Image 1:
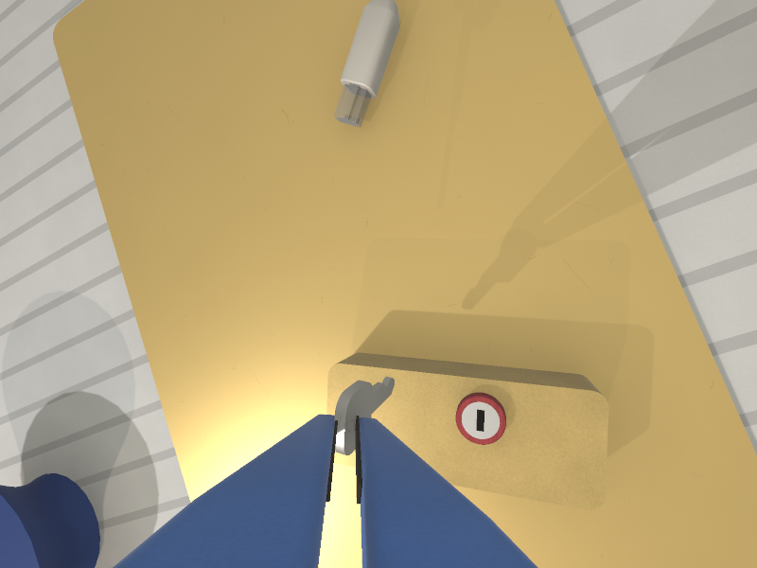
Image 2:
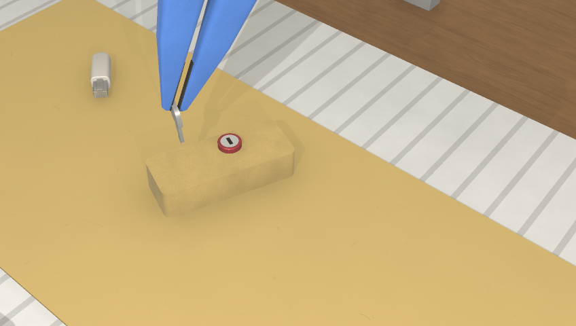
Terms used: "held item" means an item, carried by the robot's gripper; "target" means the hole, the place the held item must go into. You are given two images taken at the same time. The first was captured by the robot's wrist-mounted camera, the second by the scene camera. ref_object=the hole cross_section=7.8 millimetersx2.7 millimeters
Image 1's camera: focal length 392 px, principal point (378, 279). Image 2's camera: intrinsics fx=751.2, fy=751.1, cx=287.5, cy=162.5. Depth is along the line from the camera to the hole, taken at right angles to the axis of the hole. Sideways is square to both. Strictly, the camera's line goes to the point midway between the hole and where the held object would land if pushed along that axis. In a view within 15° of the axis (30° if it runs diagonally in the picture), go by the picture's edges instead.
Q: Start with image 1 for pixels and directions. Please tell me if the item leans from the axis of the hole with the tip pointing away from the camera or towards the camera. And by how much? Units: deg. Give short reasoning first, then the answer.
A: Tip at (391, 381)
30 mm back along its center line: (356, 414)
If it were straight, that would be at (366, 406)
The difference has a component of 12.0 px away from the camera
At about 3.09 px/mm, that's 12.0 / 3.09 = 3.9 mm
Its rear end leans asin(3.9 / 30) = 7° that way, so its tip points towards the camera
Final answer: towards, 7°
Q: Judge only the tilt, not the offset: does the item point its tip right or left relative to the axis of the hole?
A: right
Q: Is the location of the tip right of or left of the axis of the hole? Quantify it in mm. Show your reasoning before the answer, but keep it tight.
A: Tip at (391, 381), hole at (480, 420)
Gap along the axis ≈ 3.3 mm
Pushed straight in, it lands at (393, 379)
Its miss has a component of 95.9 px left
Scale that way ≈ 2.75 px/mm
Offset = 95.9 / 2.75 = 34.9 mm
Final answer: left, 34.9 mm
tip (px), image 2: (181, 141)
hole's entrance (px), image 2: (229, 140)
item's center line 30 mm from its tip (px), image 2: (175, 114)
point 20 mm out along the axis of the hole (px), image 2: (228, 120)
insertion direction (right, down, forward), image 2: [-0.02, 0.72, 0.70]
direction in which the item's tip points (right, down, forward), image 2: [0.03, 0.62, 0.79]
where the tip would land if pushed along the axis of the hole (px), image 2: (182, 144)
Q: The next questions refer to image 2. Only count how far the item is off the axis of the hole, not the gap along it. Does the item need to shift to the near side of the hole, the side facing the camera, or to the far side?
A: far
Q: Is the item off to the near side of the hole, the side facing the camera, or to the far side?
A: near
